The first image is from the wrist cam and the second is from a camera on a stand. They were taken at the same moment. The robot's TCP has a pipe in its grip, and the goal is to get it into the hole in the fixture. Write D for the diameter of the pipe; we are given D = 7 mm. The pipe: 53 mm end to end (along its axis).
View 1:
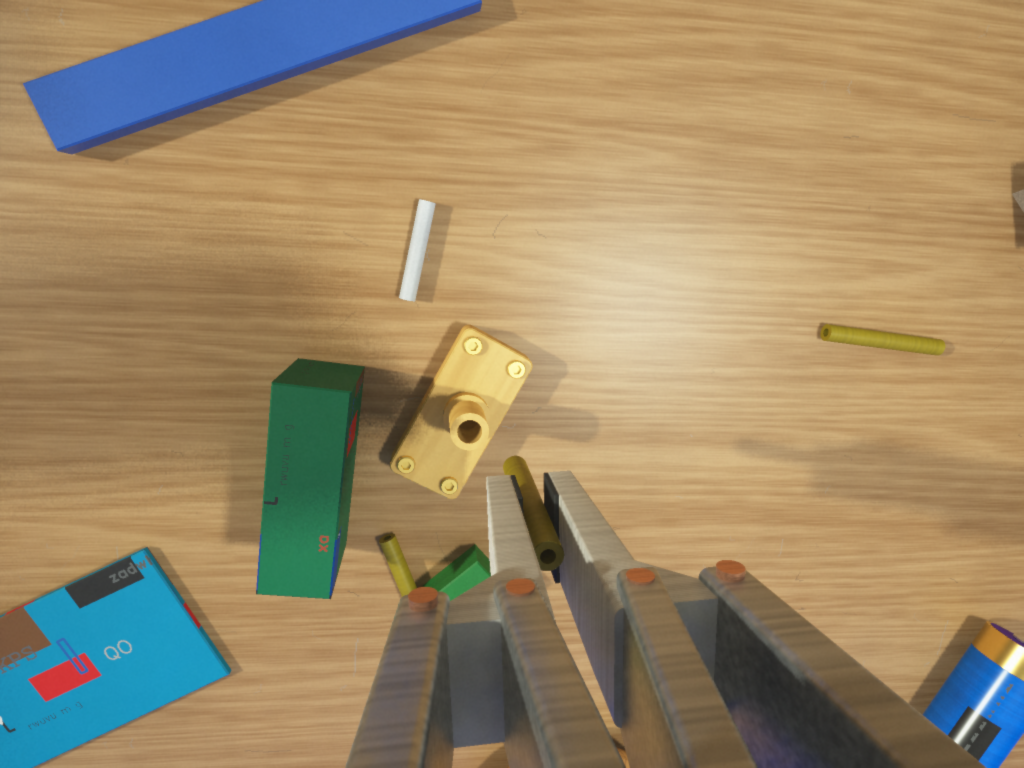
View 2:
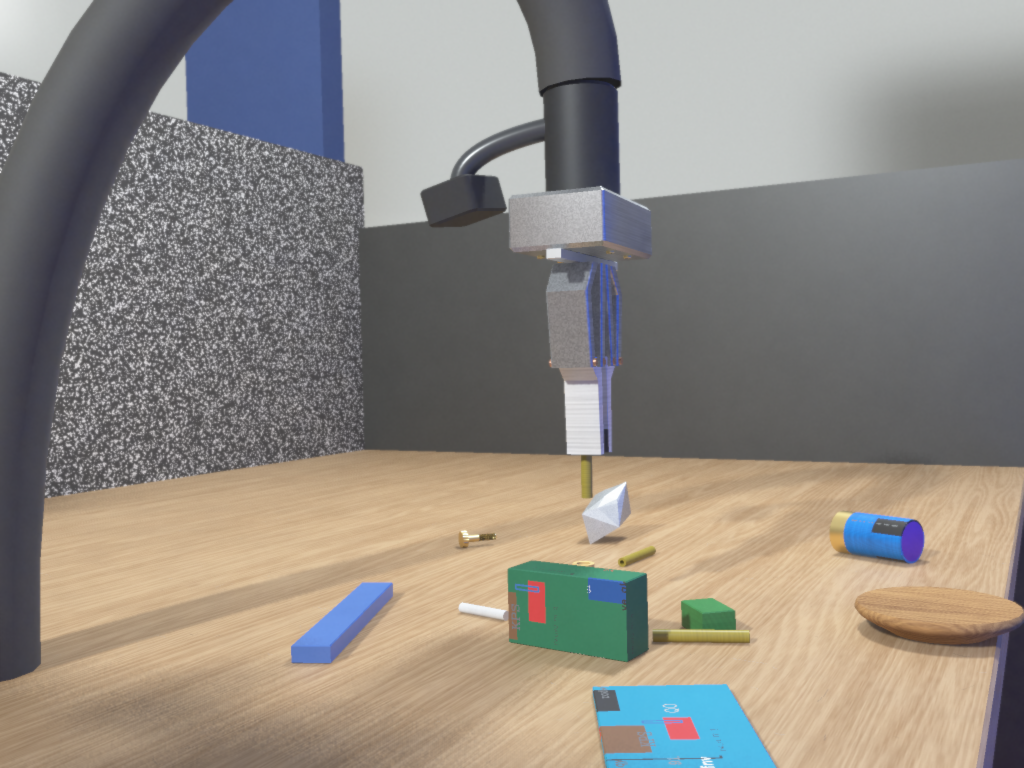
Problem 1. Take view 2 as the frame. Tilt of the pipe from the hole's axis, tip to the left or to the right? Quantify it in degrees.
0°
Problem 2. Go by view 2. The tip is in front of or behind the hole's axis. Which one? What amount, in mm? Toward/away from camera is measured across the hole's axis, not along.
behind, 10.5 mm
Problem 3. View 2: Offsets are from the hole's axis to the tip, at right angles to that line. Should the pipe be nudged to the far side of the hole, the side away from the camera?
No
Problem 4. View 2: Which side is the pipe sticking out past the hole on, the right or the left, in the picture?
right
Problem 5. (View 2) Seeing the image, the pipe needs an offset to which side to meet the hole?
The left
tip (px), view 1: (514, 467)
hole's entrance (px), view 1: (469, 431)
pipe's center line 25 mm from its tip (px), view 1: (528, 502)
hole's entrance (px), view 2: (583, 563)
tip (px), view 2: (587, 497)
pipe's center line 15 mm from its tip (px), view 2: (586, 473)
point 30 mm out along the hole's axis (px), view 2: (582, 514)
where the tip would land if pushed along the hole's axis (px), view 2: (588, 559)
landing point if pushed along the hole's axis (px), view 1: (500, 428)
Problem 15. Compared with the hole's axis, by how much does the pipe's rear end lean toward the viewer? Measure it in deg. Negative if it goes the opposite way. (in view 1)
0
